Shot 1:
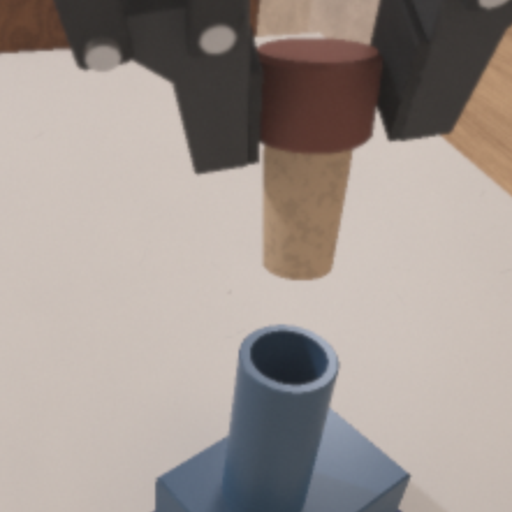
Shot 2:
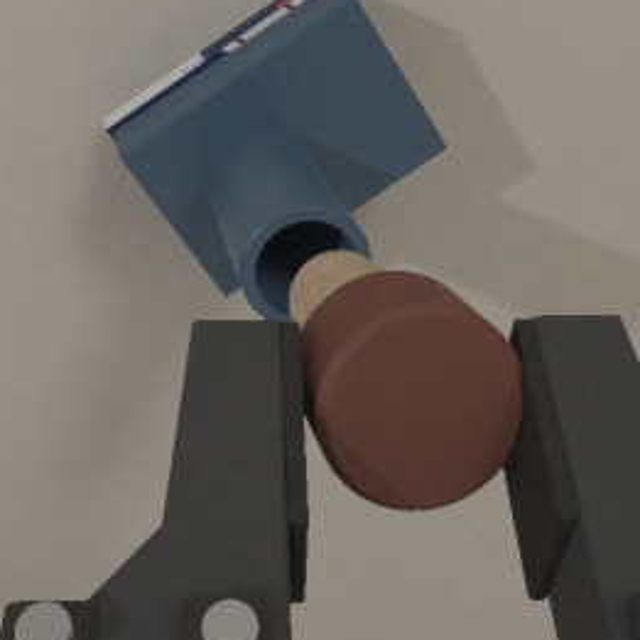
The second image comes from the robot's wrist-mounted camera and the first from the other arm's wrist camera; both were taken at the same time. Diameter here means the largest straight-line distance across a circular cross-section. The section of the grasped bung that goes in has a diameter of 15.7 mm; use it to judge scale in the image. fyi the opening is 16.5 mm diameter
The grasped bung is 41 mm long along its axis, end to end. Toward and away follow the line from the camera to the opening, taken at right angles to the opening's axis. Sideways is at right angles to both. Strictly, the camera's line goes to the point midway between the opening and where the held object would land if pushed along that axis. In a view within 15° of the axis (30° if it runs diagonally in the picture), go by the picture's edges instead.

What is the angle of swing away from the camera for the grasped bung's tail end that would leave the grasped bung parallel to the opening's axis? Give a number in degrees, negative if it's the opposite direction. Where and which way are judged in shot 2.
9
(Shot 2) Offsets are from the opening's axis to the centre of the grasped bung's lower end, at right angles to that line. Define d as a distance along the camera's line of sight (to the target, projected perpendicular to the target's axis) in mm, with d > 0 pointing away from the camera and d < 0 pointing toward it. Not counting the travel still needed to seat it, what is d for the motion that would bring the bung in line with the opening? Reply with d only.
4.4
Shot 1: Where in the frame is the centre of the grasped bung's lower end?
[297, 263]
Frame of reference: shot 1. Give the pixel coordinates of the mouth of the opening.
[288, 356]
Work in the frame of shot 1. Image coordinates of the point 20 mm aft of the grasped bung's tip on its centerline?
[306, 166]
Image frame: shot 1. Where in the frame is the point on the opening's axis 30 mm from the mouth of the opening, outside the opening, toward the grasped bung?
[311, 239]
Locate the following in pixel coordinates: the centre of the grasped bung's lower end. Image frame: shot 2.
[337, 298]
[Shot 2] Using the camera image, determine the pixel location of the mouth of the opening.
[306, 269]
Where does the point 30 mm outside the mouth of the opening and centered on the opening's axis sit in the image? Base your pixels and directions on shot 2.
[356, 363]
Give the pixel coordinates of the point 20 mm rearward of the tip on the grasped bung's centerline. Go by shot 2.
[374, 345]
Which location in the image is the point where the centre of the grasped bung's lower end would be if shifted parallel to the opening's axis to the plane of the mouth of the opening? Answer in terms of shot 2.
[305, 241]
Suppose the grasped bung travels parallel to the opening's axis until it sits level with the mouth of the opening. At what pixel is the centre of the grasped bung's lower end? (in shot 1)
[283, 341]
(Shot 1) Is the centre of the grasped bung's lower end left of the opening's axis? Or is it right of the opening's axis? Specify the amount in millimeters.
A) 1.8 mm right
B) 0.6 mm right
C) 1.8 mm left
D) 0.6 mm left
C
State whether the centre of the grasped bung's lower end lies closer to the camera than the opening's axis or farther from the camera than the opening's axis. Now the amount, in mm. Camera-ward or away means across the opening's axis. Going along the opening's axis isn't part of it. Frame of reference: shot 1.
4.5 mm farther
